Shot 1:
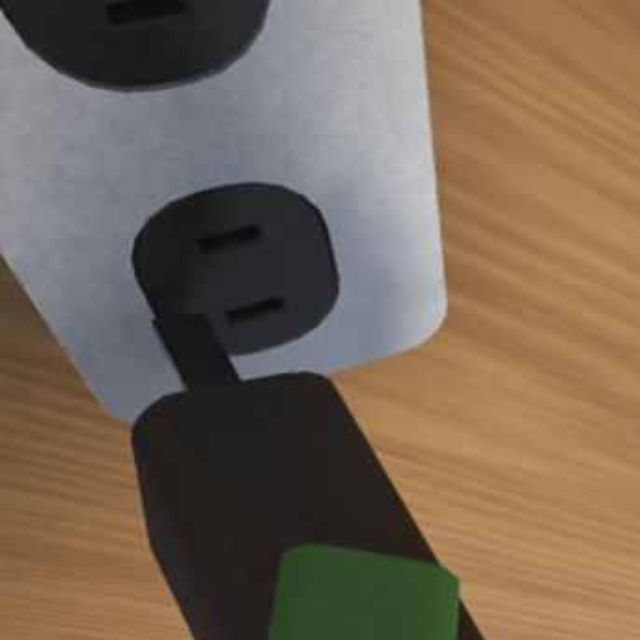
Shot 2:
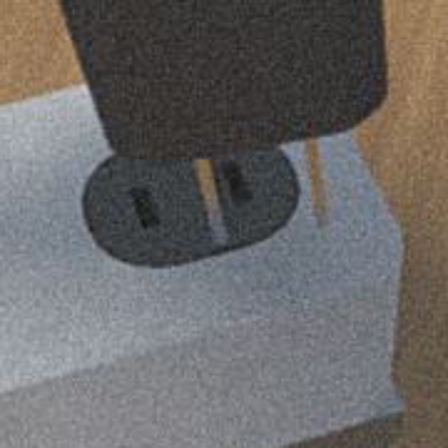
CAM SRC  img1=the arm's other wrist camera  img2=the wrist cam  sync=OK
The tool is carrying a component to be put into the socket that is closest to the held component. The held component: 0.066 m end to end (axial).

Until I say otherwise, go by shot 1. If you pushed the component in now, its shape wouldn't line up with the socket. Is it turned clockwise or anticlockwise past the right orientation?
It's turned clockwise past it.
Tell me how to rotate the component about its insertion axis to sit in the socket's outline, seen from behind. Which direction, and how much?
Counterclockwise, 14 degrees
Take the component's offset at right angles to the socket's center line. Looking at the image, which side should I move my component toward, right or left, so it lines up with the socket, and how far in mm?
Right, 10.8 mm
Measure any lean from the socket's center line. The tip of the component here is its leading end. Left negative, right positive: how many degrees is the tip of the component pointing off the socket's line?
-5°
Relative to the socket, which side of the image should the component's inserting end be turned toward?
Right
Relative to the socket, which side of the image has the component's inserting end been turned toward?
Left
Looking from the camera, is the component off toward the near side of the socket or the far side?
Far side
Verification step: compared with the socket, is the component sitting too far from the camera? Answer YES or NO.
YES
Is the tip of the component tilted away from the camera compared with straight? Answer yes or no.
yes
